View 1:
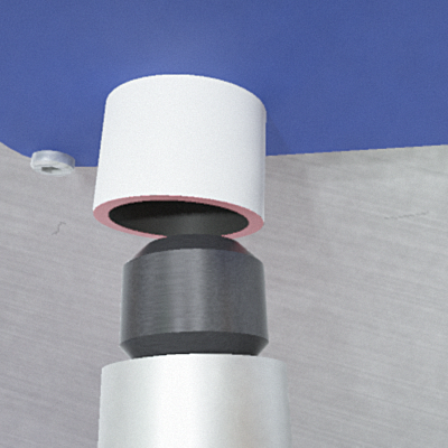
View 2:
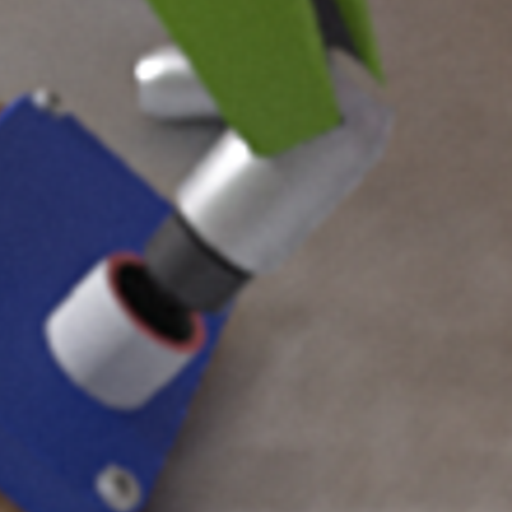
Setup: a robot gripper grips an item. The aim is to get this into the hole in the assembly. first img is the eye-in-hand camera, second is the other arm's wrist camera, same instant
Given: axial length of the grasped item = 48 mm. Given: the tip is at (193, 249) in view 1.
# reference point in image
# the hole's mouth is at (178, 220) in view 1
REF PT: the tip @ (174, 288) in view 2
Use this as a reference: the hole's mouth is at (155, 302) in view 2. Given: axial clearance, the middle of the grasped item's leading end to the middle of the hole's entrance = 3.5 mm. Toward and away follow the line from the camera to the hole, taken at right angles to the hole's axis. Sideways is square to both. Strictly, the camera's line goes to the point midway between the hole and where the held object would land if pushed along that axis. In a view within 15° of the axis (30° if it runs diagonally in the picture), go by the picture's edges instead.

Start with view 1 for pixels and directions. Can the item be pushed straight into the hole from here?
Not yet. Tilt the item's rear end 4.0 deg to the left and 4.3 deg further from the camera, pivoting on its tip. Shift the item 2.0 mm to the left. Then guide it straight in.
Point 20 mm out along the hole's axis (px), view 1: (166, 392)
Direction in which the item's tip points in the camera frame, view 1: [-0.03, -0.88, 0.47]
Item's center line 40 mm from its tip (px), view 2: (330, 115)
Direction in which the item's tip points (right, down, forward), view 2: [-0.64, 0.70, 0.32]
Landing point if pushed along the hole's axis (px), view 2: (161, 301)
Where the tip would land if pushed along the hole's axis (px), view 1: (194, 221)
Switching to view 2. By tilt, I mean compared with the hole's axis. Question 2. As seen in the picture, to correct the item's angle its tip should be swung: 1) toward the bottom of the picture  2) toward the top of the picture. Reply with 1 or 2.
2
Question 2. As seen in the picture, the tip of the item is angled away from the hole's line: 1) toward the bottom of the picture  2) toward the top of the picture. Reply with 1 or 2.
1
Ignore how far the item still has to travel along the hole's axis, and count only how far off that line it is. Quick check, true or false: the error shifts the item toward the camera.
False
